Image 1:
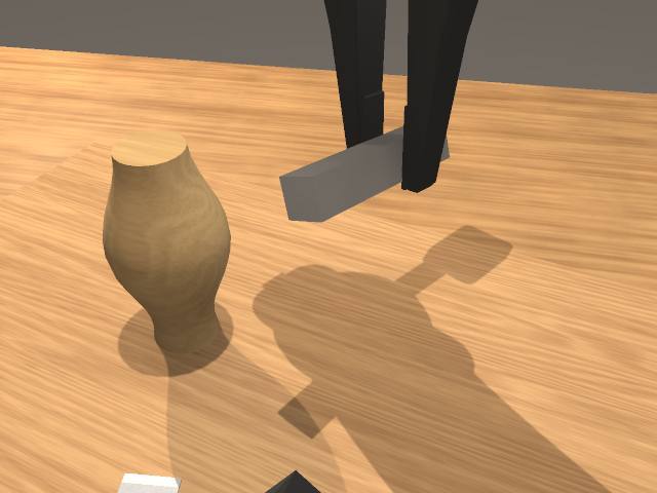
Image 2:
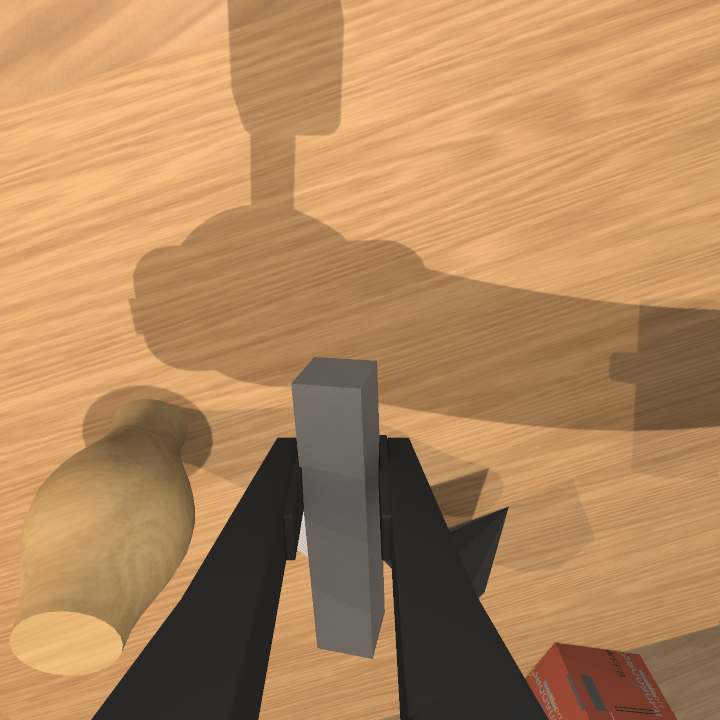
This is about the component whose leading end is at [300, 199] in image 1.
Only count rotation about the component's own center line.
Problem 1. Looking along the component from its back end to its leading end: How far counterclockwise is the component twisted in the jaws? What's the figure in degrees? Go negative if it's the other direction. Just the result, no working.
-14

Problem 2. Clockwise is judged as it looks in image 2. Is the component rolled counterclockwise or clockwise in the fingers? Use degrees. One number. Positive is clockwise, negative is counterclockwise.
+14

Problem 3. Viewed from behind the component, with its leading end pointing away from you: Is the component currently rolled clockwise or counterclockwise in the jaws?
clockwise
